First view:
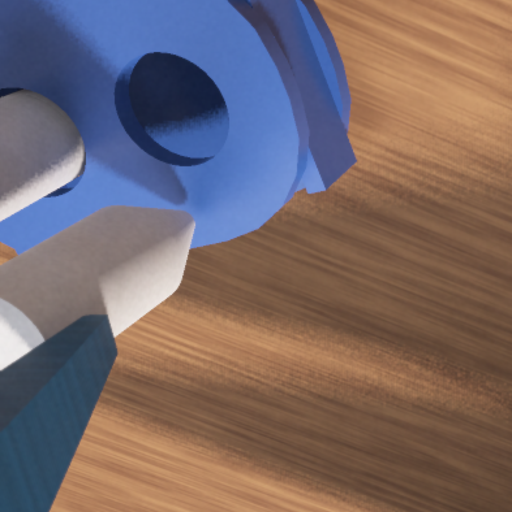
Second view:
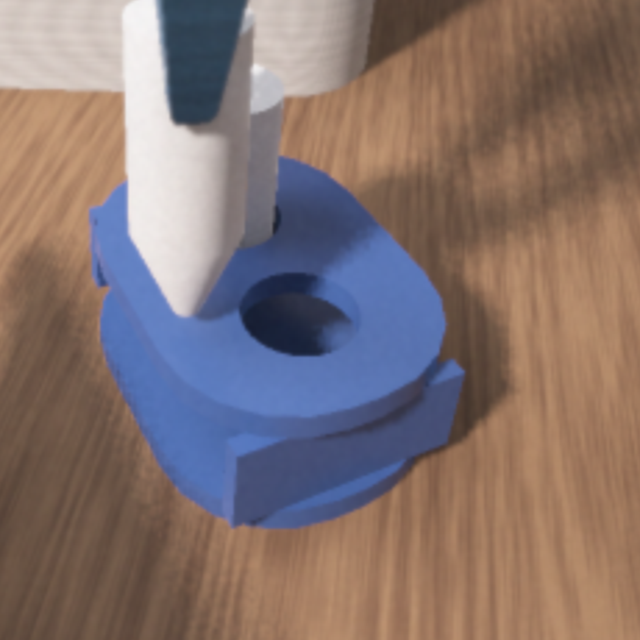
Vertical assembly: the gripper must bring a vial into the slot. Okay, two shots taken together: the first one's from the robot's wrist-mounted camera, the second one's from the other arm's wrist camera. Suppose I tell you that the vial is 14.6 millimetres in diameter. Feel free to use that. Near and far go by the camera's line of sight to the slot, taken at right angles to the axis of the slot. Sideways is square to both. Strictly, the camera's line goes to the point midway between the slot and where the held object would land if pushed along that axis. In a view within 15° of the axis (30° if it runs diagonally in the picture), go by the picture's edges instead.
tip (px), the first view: (183, 221)
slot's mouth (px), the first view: (171, 110)
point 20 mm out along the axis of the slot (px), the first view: (97, 151)
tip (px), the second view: (186, 307)
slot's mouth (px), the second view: (300, 312)
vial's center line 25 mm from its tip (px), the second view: (188, 145)
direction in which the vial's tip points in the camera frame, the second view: [-0.06, 0.84, 0.54]
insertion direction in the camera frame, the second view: [-0.07, 0.80, 0.59]
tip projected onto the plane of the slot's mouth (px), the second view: (186, 326)
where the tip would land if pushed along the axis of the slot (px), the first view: (193, 213)

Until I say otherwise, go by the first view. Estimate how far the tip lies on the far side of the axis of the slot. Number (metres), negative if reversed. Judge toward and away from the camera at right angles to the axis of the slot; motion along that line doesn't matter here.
0.0083

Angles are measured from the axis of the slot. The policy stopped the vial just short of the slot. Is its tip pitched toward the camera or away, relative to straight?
Its tip is pitched toward the camera.

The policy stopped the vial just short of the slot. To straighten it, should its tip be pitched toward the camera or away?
Its tip should be pitched away from the camera.

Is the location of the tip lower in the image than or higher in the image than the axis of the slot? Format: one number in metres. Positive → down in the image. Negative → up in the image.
0.0137
